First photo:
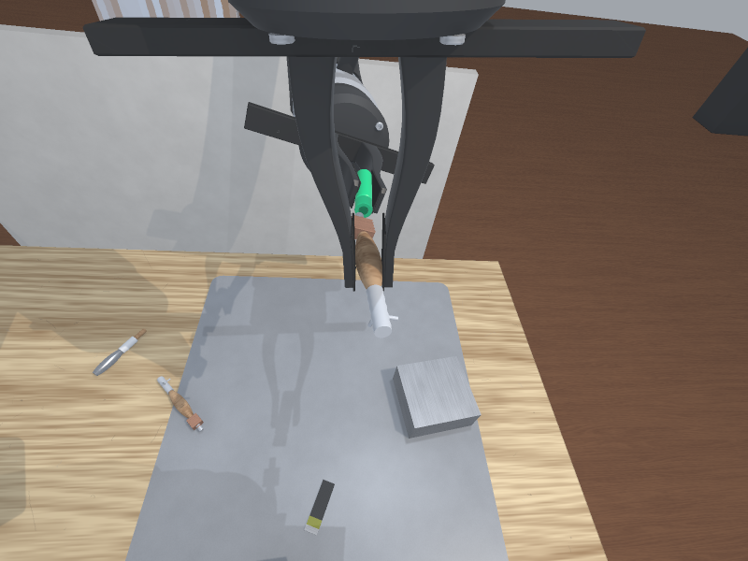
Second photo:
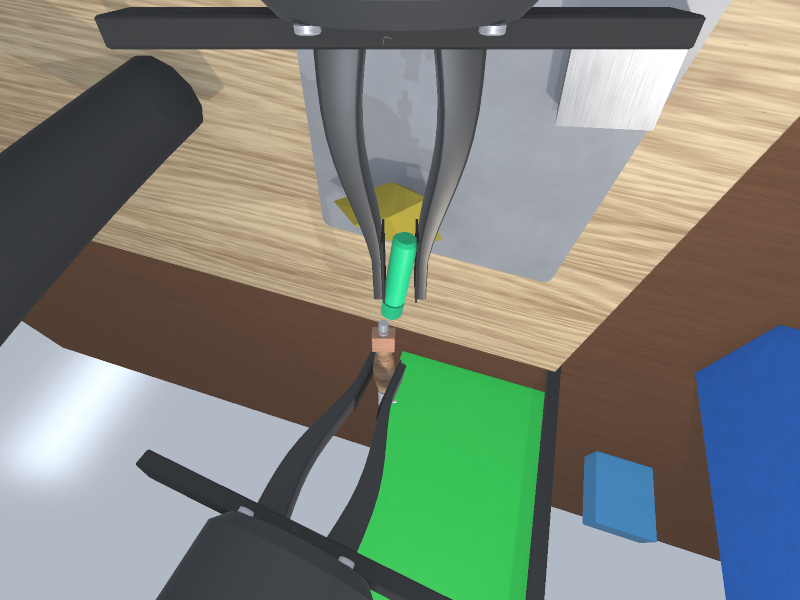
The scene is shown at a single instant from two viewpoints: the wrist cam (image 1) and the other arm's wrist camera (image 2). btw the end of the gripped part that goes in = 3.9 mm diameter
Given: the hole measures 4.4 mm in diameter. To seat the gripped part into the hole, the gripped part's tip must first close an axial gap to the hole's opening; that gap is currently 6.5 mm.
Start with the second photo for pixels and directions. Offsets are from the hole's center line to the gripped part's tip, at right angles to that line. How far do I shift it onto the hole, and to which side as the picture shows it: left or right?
2.2 mm to the right
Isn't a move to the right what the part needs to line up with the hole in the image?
Yes
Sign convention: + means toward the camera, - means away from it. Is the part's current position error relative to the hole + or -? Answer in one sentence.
The error is +.
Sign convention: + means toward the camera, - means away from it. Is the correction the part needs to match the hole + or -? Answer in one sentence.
The correction is -.
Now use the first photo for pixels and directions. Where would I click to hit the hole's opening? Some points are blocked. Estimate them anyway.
[363, 210]
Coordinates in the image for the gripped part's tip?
[359, 215]
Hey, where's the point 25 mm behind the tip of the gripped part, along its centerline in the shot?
[365, 248]
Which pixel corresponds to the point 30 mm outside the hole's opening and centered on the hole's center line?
[362, 249]
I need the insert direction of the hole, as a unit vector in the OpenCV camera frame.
[-0.01, -0.66, 0.75]
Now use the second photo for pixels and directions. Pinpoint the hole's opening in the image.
[391, 311]
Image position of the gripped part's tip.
[383, 323]
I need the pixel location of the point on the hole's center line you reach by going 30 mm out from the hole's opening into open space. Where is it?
[382, 354]
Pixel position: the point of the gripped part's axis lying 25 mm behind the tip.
[383, 359]
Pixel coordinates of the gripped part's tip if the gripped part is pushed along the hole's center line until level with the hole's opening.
[385, 312]
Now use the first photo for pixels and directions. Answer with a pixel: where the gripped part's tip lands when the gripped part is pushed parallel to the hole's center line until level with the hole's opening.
[359, 207]
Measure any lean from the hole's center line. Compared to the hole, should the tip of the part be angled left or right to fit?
Right.
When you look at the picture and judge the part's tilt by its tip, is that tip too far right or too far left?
The tip is too far left.
